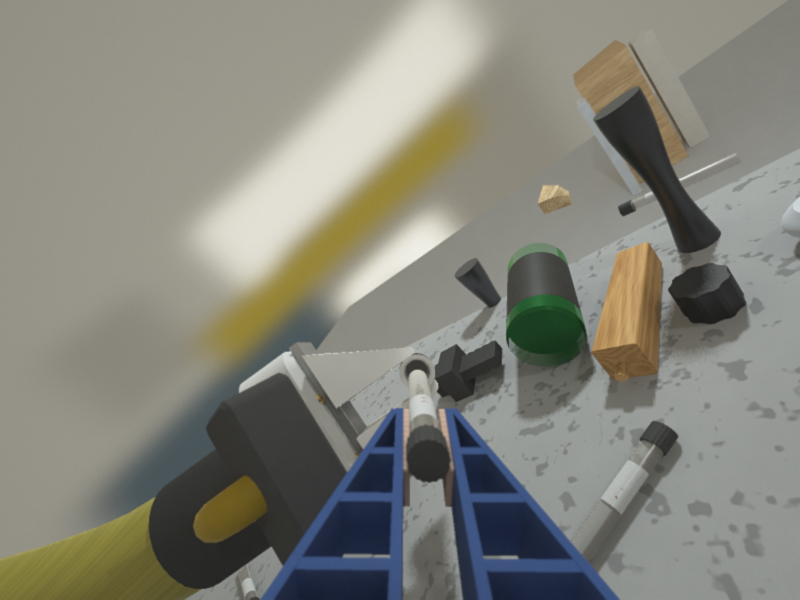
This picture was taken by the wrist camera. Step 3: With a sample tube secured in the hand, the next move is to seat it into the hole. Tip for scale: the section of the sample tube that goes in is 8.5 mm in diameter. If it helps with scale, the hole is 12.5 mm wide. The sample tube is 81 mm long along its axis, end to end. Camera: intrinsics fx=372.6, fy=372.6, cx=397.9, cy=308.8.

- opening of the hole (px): [417, 372]

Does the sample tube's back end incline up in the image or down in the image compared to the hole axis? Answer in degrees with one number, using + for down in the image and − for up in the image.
+11

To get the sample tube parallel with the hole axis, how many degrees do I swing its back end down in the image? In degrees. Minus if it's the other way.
-11

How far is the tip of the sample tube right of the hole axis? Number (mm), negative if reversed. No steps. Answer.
+0.1

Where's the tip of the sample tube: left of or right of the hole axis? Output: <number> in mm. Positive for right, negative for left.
+0.1
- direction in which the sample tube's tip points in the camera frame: [0.02, -0.05, 1.00]
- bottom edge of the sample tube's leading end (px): [417, 387]
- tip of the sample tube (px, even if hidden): [417, 378]
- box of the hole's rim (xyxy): [404, 359, 429, 385]
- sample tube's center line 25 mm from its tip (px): [419, 394]

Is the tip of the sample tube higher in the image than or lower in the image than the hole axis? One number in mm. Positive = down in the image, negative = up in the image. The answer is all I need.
+2.5

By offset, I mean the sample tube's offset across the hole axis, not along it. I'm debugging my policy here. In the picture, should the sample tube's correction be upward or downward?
Upward
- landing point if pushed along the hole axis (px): [417, 377]
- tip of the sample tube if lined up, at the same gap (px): [417, 373]

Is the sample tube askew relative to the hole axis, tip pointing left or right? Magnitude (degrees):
1° left
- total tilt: 11°
